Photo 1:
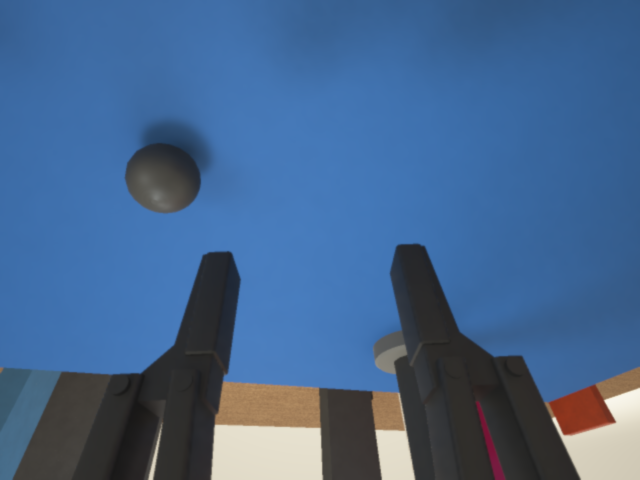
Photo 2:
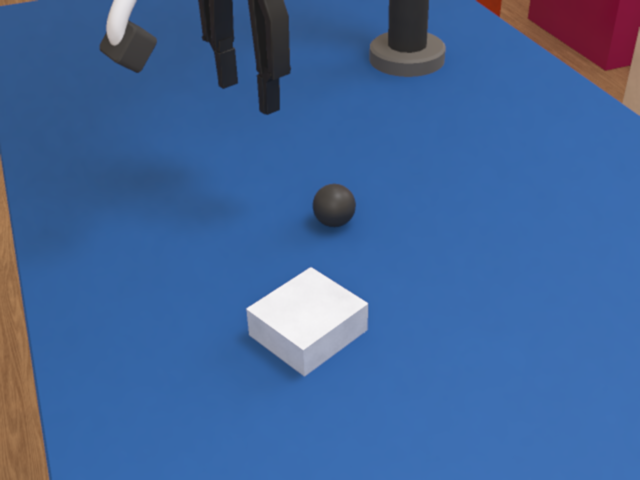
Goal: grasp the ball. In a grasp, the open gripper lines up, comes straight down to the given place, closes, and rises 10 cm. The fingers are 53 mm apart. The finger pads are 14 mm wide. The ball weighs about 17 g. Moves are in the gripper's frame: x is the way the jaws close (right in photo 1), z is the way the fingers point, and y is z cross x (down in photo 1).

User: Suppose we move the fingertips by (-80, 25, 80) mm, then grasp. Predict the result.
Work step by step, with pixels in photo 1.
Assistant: Open fingertips: (115, 182) and (213, 178)
Their height above the table: 23 mm
Way in: clear.
The fingers overlap it by 15 mm from their tips.
Width at the pads: 37 mm
Once gripped, the pads press on it about 10° from head-on.
Weight: about 17 g
Center of mass: (164, 178), 2 mm horizontally from the middle of where it's gripped
The pads can hold that.
Answer: It's held firmly, and lifts cleanly.

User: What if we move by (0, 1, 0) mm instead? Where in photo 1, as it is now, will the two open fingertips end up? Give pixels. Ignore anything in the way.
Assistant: (237, 268) and (391, 262)

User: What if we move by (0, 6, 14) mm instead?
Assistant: (244, 247) and (383, 241)
